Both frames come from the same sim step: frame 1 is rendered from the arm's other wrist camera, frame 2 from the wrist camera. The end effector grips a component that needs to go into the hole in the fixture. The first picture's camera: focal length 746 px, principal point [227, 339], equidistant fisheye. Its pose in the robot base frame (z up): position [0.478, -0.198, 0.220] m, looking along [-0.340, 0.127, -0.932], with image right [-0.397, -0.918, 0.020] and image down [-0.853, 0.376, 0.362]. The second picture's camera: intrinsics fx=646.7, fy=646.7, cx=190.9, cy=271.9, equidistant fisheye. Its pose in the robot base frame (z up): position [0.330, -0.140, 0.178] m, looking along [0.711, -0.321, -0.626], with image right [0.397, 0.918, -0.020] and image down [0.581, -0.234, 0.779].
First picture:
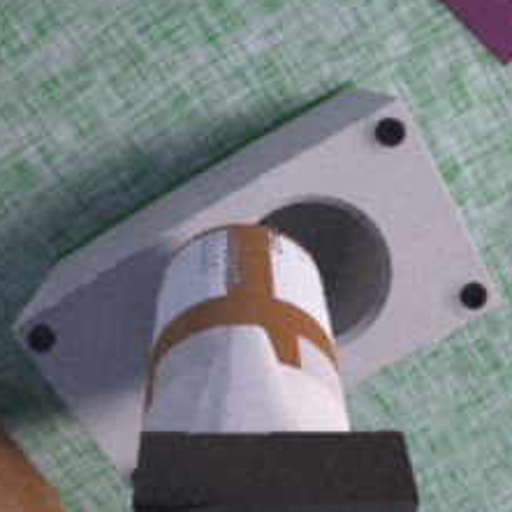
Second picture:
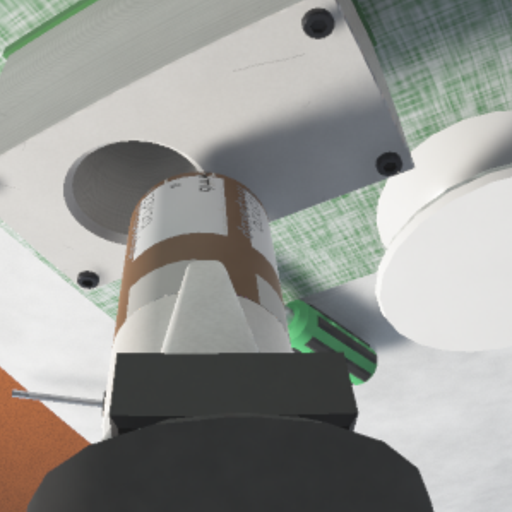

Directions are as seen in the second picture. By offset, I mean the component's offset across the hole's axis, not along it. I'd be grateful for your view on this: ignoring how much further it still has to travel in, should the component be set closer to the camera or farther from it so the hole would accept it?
farther
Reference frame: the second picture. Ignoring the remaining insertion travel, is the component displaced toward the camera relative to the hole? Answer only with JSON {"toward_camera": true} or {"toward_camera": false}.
{"toward_camera": true}
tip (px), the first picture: [241, 293]
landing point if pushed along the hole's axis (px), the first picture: [239, 277]
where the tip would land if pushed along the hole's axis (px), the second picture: [200, 198]
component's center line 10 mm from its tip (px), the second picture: [200, 257]
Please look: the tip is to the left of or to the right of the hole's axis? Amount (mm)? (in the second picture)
right, 15.5 mm
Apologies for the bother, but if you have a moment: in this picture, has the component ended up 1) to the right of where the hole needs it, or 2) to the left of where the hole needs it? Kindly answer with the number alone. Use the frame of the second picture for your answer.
1
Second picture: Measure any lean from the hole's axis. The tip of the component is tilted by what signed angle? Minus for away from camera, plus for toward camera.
-15°
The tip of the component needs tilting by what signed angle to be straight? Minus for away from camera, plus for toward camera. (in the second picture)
+15°
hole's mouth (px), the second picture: [137, 197]
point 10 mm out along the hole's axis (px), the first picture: [315, 290]
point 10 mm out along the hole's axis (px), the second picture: [134, 226]
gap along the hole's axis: 11.8 mm
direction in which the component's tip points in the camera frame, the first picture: [0.00, -0.59, 0.81]
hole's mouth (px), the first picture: [309, 277]
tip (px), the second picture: [199, 233]
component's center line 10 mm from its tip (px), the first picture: [241, 321]
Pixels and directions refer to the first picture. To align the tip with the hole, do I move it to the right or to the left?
right
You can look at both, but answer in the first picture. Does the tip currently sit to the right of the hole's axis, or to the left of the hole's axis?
left
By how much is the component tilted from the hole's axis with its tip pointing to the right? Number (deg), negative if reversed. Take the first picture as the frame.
5
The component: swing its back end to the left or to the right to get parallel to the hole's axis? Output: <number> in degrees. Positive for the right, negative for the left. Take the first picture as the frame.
5
